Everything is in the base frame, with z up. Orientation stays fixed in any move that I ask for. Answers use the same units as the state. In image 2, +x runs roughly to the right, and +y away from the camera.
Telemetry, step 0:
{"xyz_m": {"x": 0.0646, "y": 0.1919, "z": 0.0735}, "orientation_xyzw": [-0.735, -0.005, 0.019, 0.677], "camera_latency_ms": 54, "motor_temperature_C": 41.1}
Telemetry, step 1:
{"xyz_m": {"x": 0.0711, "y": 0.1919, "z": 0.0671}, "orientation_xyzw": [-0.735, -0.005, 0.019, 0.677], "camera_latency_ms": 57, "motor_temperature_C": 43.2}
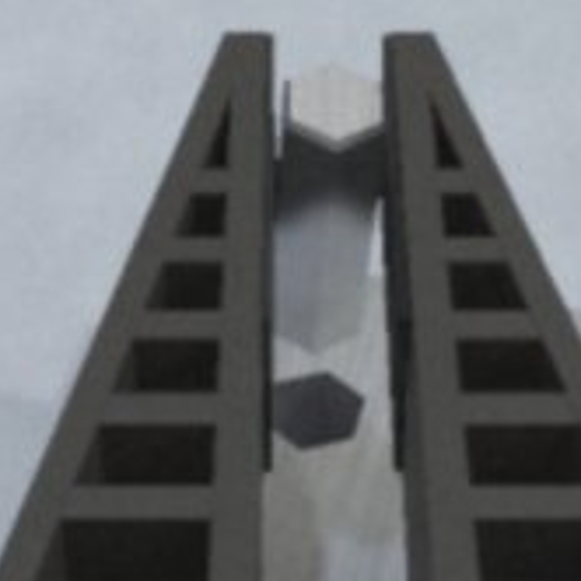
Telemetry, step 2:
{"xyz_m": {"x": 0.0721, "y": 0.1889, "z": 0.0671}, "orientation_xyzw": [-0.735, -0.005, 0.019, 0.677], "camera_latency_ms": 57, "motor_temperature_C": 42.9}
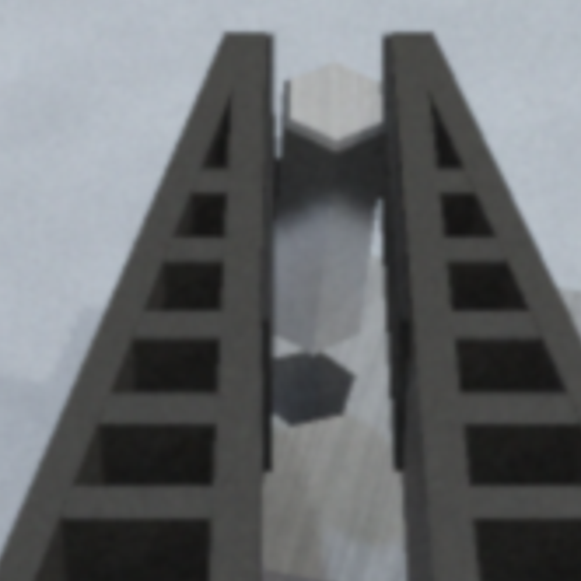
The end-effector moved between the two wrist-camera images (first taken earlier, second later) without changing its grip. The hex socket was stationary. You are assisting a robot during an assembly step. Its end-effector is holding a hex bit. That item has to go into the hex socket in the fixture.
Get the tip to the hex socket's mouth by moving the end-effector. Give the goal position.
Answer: {"x": 0.0709, "y": 0.1942, "z": 0.0508}
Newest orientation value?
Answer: [-0.735, -0.005, 0.019, 0.677]
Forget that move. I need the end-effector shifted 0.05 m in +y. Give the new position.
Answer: {"x": 0.0721, "y": 0.2389, "z": 0.0671}
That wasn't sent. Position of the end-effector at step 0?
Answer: {"x": 0.0646, "y": 0.1919, "z": 0.0735}
